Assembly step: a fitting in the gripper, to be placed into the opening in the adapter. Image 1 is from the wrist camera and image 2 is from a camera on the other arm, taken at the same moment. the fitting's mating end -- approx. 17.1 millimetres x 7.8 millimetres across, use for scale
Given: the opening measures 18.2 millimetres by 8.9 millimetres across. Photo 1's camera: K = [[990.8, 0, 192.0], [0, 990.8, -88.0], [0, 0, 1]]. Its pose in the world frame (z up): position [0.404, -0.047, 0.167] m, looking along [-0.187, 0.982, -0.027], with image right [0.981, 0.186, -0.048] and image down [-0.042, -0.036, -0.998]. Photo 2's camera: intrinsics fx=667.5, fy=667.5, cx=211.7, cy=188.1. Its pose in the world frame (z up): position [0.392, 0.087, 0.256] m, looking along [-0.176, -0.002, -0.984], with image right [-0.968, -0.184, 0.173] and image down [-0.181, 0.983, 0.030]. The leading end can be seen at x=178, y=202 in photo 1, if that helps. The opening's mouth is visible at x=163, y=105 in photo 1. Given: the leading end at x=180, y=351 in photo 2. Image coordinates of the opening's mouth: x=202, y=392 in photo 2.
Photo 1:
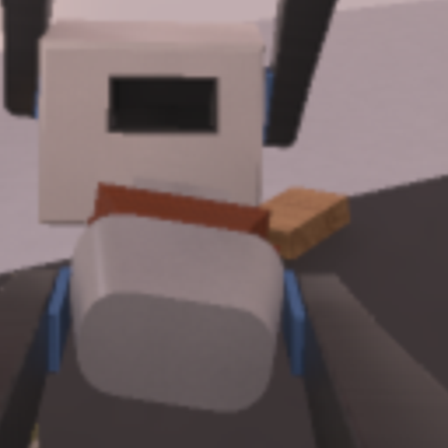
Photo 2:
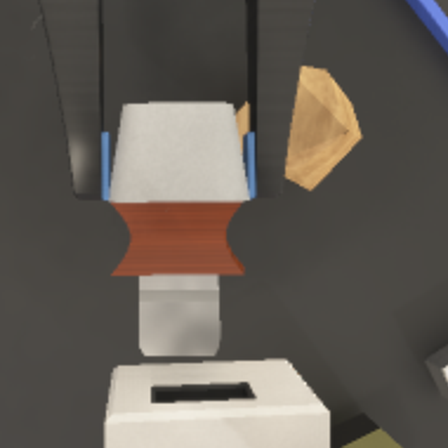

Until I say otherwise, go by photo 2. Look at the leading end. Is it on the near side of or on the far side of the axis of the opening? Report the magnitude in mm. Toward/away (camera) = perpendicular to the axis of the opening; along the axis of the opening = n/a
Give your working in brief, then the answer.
Photo 2: leading end at x=180, y=351, opening at x=202, y=392
Photo 1: leading end at x=178, y=202, opening at x=163, y=105
Let g be the gap along the axis, d the offset away from photo 2's camera, and s the offset to the right in photo 2
s ≈ -4.3 mm
In photo 2 it looks 8.7 mm out along the axis: 0.95 g + 0.3 d = 8.7
In photo 1 it looks 16.6 mm out along the axis: 0.24 g + 0.97 d = 16.6
Solving: g = 4.1 mm, d = 16.1 mm
Final answer: Far side, 16.1 mm
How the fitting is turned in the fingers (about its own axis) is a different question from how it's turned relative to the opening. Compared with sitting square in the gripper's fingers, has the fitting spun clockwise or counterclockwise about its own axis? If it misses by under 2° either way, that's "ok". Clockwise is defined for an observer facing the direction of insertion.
Clockwise
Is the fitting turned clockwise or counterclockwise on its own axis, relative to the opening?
Clockwise
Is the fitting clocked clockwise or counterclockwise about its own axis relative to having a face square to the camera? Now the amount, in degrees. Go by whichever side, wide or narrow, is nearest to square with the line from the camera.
Clockwise, 5°
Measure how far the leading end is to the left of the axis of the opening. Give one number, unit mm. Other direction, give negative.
4.3
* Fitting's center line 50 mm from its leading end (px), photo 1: x=176, y=336
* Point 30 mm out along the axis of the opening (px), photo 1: x=158, y=153
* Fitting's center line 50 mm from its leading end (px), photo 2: x=178, y=124
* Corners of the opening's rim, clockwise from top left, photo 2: x=155, y=387, x=244, y=383, x=251, y=397, x=155, y=401
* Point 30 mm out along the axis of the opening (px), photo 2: x=200, y=239
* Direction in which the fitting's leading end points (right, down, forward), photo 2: [0.01, 1.00, 0.01]
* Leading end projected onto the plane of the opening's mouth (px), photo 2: x=181, y=369
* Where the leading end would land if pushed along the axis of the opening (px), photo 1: x=178, y=194
